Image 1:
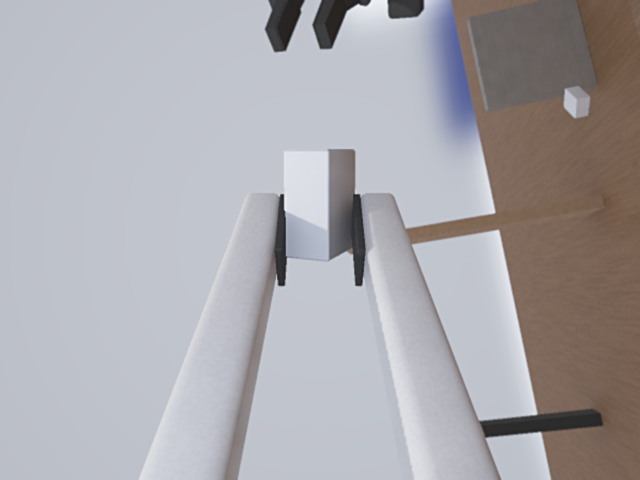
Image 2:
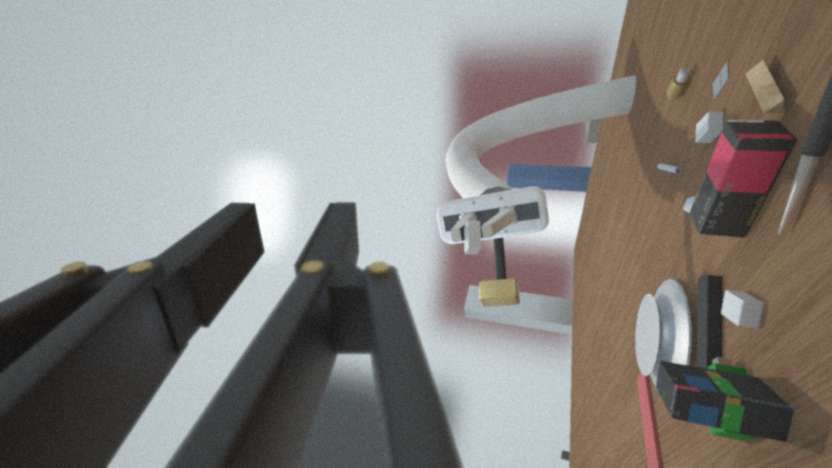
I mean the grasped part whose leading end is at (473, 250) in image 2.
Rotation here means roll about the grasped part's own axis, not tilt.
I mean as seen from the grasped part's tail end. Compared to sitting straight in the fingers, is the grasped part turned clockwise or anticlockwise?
anticlockwise
